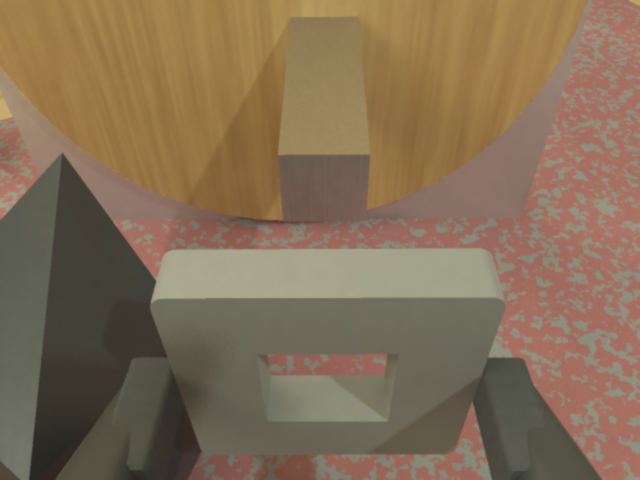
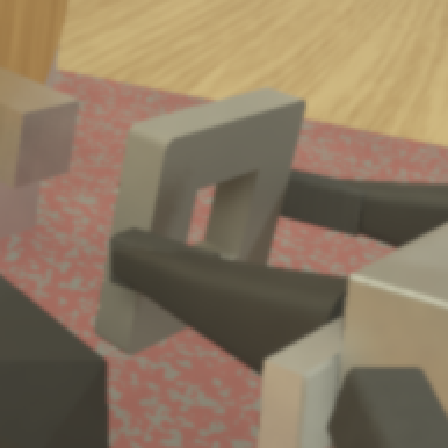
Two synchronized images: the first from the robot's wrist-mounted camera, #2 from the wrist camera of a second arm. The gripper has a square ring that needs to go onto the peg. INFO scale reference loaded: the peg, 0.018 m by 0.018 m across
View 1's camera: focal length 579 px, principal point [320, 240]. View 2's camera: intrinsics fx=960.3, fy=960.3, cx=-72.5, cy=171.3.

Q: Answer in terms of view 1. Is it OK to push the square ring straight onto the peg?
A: Yes. It's lined up and straight, so push it straight on.
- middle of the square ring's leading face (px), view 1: [327, 343]
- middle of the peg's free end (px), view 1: [324, 189]
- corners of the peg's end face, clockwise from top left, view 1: [277, 154], [370, 154], [366, 221], [283, 221]
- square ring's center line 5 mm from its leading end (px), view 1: [327, 370]
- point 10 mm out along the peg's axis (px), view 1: [324, 223]
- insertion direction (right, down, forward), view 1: [0.01, -0.72, 0.70]
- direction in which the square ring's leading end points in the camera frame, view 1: [0.00, -0.72, 0.70]
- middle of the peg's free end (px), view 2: [46, 144]
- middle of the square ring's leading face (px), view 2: [183, 208]
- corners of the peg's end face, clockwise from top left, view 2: [22, 113], [79, 100], [69, 172], [13, 188]
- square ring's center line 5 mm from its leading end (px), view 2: [204, 218]
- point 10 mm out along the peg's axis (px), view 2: [79, 159]
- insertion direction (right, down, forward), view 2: [-0.63, -0.36, 0.69]
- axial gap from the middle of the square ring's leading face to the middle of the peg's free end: 37.6 mm
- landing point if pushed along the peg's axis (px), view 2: [48, 144]
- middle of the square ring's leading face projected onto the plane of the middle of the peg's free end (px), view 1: [326, 190]
